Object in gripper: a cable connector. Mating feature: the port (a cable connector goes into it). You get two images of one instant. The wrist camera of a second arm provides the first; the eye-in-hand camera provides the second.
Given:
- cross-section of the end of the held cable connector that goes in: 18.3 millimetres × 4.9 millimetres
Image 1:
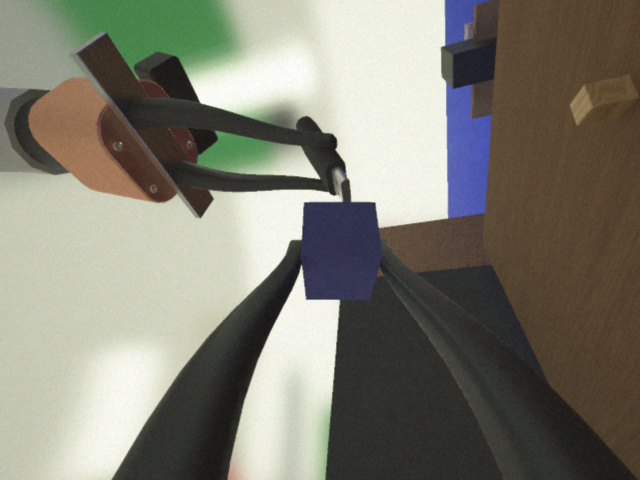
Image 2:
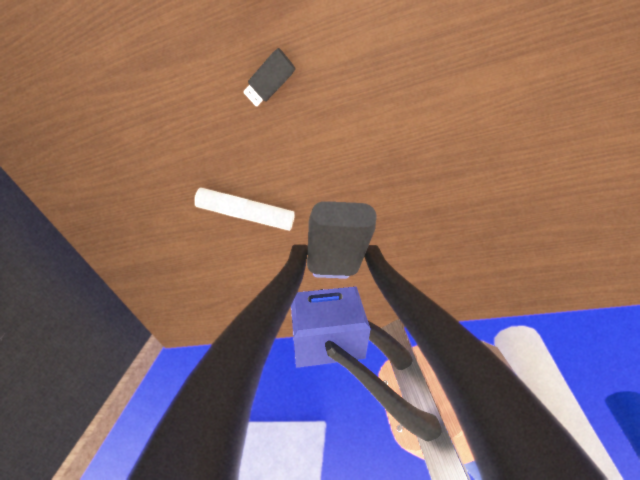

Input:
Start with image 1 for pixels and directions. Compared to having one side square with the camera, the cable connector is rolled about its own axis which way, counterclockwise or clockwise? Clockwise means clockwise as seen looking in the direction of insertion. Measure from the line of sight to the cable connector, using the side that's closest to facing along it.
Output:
counterclockwise

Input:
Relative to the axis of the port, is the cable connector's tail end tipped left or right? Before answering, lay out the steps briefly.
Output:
Tip at (346, 192)
30 mm back along its center line: (321, 156)
If it were straight, that would be at (344, 152)
The difference has a component of 22.5 px left
At about 1.85 px/mm, that's 22.5 / 1.85 = 12.2 mm
Its tail end leans asin(12.2 / 30) = 24° that way, so its tip points right
So: left

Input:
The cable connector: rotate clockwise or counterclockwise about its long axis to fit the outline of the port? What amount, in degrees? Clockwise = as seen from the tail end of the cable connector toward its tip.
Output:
counterclockwise, 9°

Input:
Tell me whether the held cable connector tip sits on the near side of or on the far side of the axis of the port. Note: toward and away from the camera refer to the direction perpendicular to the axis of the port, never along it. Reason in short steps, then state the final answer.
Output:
Image 1: tip at (346, 192), port at (352, 226)
Image 2: tip at (331, 273), port at (325, 297)
Let g be the gap along the axis, d the offset away from image 1's camera, and s the offset to the right in image 1
s ≈ -1.6 mm
In image 1 it looks 16.6 mm out along the axis: 0.79 g - 0.61 d = 16.6
In image 2 it looks 2.7 mm across the axis (right is positive): -1.0 d - 0.06 s = 2.7
Solving: g = 19.0 mm, d = -2.6 mm
So: near side

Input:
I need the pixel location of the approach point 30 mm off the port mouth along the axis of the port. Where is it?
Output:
(348, 180)

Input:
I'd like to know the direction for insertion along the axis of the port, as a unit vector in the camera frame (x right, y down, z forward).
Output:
[-0.01, 0.82, -0.57]

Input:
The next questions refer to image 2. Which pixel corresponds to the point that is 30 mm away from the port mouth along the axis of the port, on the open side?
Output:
(326, 253)

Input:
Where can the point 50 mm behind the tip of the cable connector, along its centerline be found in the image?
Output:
(343, 217)

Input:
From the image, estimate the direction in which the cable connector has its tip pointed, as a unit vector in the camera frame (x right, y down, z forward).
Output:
[-0.05, 0.49, 0.87]

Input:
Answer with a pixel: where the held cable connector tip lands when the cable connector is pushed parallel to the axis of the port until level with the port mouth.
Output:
(330, 299)

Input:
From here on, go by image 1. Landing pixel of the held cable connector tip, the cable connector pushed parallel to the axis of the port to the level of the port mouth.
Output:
(348, 223)

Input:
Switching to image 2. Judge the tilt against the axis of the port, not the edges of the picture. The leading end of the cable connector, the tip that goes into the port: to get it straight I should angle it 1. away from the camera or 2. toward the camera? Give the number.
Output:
2

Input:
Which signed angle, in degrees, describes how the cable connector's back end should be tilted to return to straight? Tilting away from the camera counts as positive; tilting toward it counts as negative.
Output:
+24°
